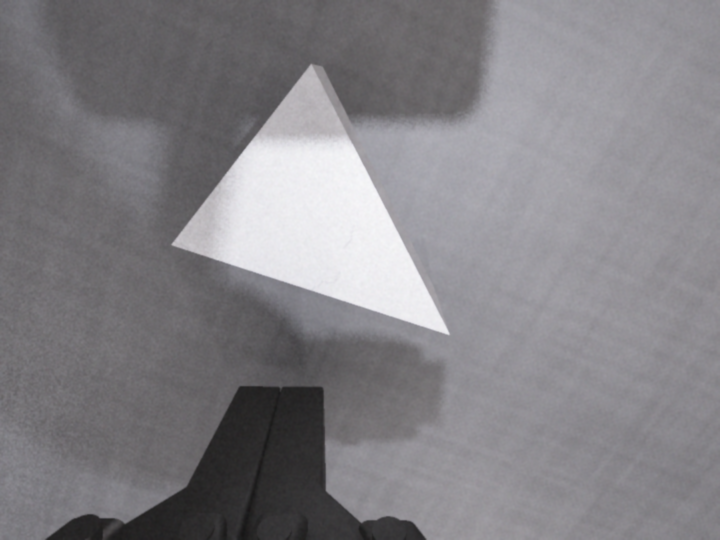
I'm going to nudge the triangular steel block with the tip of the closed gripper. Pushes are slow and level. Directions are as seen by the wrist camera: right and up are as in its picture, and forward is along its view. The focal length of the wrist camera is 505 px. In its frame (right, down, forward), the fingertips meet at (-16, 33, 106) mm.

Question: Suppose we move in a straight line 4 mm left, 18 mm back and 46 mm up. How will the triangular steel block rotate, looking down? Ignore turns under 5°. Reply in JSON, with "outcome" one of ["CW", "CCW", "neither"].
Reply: {"outcome": "CW"}
